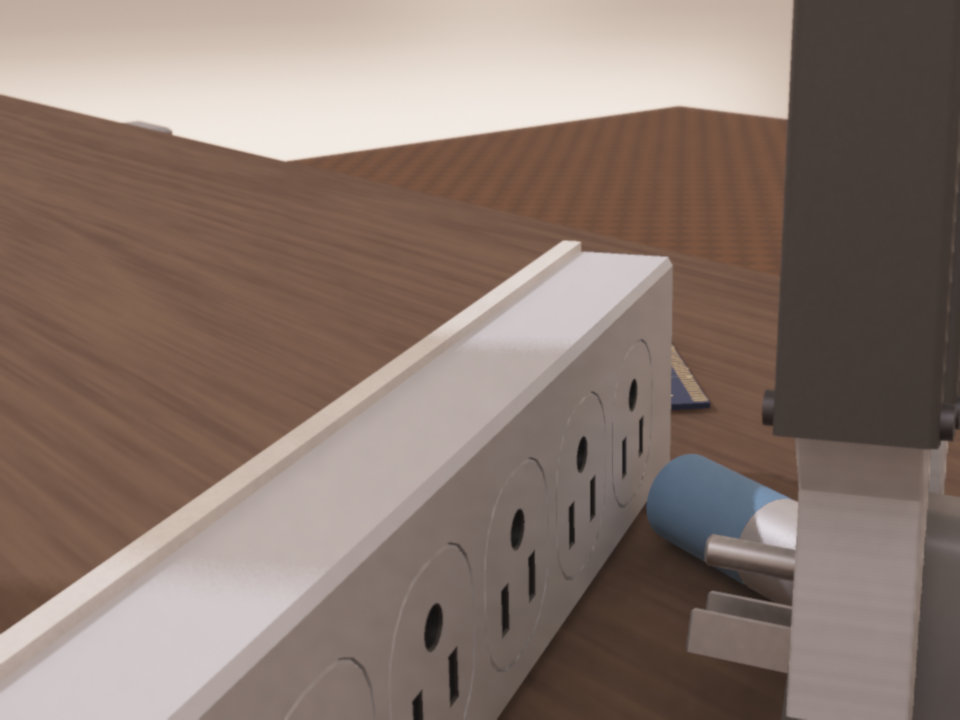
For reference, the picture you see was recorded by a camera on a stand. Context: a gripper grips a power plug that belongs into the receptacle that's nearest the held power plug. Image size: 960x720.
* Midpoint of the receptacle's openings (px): (518, 563)
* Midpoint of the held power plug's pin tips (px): (702, 587)
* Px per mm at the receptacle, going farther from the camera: 2.0
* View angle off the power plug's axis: 80.4°

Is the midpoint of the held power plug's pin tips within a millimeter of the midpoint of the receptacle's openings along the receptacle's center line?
No
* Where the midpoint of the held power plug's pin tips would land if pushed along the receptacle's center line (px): (518, 561)

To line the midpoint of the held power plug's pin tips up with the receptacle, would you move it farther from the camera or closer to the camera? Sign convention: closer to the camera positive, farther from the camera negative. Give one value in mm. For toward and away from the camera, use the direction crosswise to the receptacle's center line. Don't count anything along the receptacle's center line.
-0.2

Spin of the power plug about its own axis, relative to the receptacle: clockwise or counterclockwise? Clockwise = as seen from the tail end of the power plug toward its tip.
Clockwise

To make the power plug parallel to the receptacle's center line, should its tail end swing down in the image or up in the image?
Up

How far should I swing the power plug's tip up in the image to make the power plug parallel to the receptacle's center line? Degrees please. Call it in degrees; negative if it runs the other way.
-3.2

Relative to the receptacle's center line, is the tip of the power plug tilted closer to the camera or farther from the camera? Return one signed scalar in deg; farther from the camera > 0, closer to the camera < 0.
-1.3
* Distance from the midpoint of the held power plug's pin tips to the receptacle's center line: 0.4 mm
